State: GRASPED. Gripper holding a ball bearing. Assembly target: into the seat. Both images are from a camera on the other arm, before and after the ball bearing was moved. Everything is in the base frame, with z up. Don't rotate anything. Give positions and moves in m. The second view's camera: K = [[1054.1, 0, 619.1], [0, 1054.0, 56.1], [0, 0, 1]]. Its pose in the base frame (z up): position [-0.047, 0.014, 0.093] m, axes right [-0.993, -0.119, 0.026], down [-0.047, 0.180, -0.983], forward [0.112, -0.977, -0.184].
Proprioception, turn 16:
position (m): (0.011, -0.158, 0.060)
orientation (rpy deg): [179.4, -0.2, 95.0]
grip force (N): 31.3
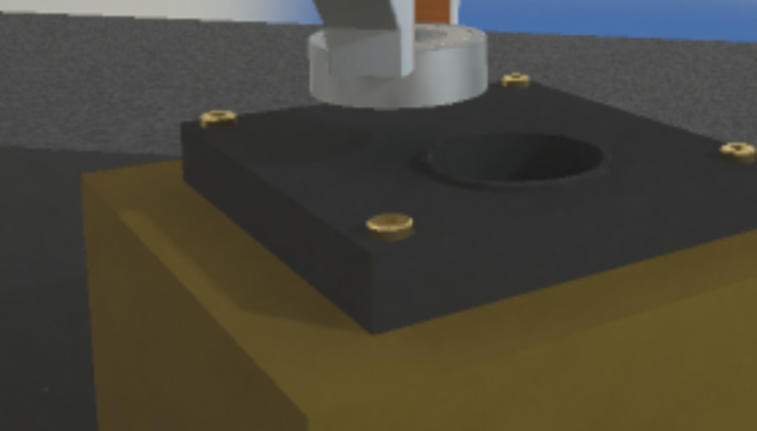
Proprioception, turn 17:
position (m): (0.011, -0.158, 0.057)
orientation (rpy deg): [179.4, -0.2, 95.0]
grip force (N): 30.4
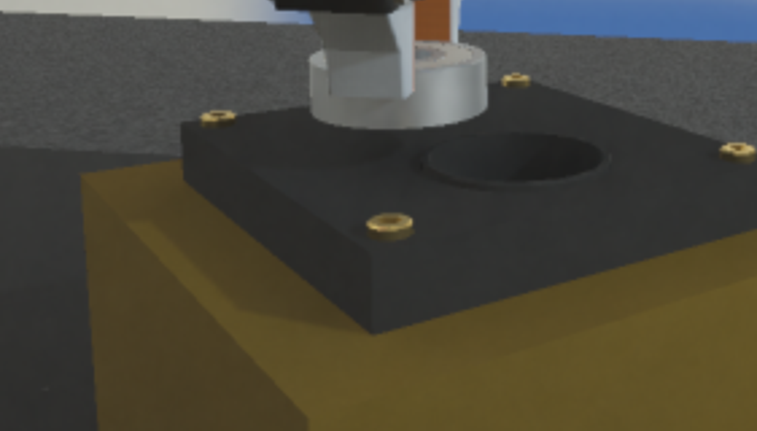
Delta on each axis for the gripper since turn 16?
(0.000, 0.000, -0.003)

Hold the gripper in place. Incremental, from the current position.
(0.000, 0.000, 0.000)
